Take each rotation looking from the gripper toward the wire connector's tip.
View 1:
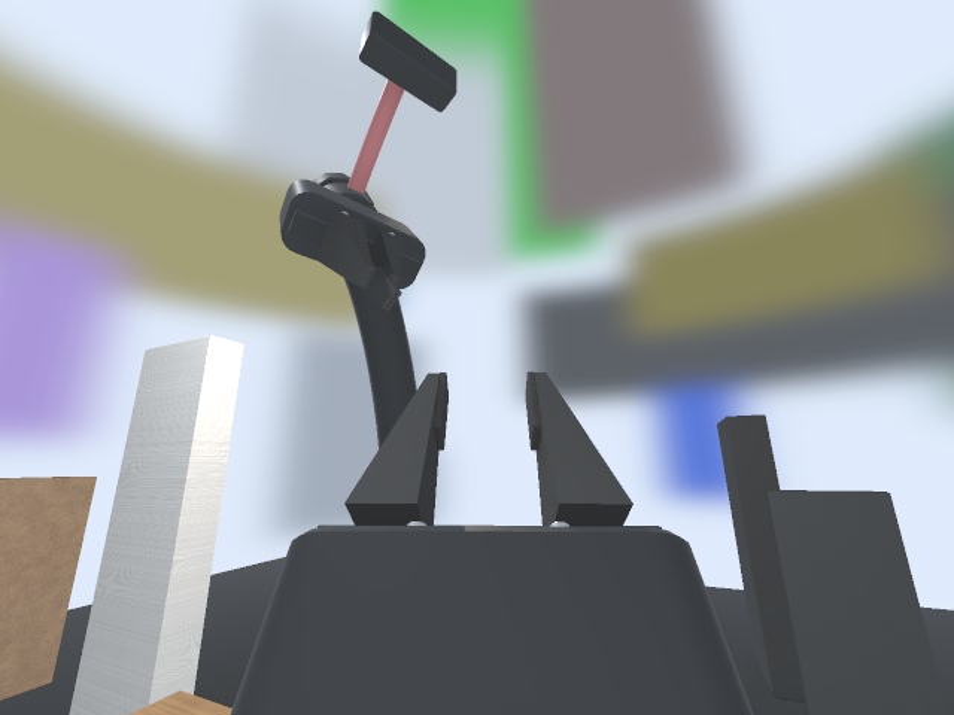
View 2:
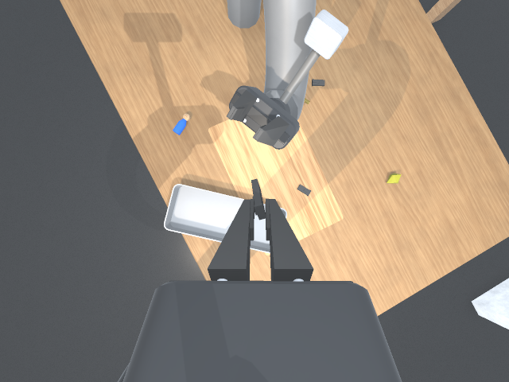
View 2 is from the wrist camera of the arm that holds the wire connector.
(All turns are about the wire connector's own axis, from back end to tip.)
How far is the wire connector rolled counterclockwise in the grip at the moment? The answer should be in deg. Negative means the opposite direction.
13.1
